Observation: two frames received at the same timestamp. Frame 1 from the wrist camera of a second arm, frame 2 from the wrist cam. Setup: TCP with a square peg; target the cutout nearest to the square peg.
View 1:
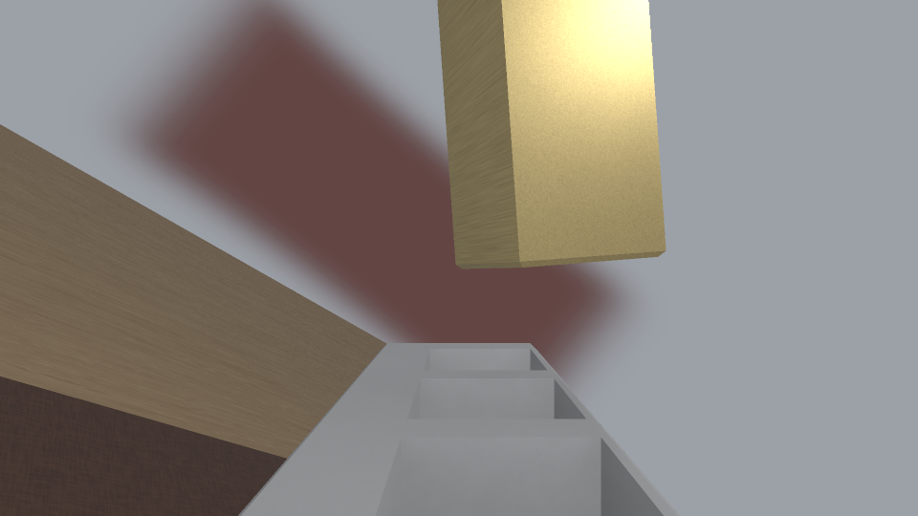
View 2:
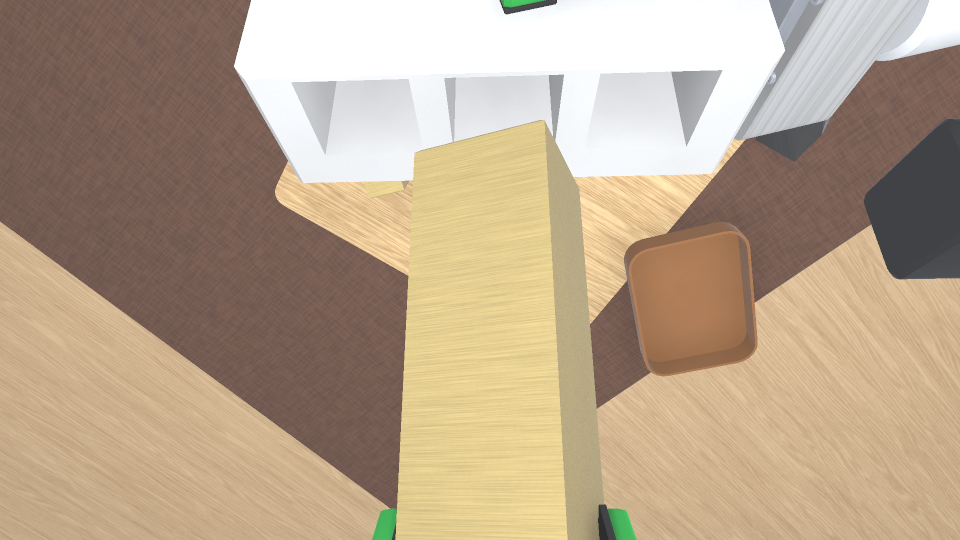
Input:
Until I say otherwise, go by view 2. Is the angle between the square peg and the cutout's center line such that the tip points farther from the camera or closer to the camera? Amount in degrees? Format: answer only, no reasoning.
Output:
4° closer
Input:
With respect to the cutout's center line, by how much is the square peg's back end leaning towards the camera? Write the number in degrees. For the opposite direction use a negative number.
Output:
-4
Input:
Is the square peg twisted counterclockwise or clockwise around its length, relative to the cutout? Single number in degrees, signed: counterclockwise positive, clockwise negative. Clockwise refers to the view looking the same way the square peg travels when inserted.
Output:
21
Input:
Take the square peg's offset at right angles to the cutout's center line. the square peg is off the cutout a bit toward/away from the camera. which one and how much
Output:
toward, 13.7 mm
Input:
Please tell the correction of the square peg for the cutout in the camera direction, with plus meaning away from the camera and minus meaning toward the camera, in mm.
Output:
+13.7 mm
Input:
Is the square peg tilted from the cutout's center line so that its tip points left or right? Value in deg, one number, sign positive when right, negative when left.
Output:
0
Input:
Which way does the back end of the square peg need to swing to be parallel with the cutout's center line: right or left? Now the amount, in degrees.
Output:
0°
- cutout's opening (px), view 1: (491, 395)
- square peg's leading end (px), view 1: (552, 263)
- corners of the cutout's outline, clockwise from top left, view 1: (420, 378), (554, 378), (586, 419), (407, 419)
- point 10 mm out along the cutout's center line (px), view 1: (491, 350)
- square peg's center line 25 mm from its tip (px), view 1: (544, 151)
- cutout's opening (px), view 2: (503, 117)
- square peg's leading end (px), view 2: (501, 168)
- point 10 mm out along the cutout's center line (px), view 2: (504, 143)
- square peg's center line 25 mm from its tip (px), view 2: (503, 255)
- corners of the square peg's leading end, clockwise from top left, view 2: (420, 150), (540, 119), (573, 184), (471, 205)
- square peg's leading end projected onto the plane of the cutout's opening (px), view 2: (499, 84)
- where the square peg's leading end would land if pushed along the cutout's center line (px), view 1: (552, 394)
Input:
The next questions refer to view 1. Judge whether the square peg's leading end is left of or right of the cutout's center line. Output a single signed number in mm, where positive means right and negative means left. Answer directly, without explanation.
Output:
13.5
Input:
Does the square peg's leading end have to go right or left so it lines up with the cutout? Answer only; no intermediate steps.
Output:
left
